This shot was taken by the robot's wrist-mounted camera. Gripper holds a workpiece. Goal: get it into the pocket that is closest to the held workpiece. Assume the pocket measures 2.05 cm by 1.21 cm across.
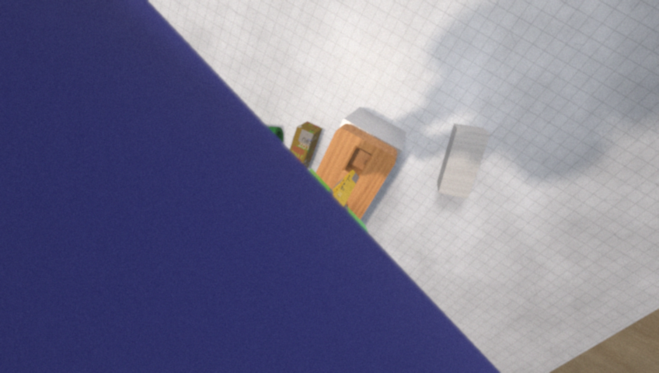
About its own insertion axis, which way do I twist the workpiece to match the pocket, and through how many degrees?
Counterclockwise, through 20 degrees.
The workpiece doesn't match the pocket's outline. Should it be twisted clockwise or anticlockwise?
anticlockwise
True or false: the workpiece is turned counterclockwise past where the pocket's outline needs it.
False
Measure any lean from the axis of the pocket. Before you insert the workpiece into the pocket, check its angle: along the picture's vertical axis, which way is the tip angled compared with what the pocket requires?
Down
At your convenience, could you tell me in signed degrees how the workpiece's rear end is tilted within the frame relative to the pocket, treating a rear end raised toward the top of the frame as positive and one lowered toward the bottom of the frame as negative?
+7°
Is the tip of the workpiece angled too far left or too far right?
Too far left
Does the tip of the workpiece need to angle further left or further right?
Further right
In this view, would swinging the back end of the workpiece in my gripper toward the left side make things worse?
No
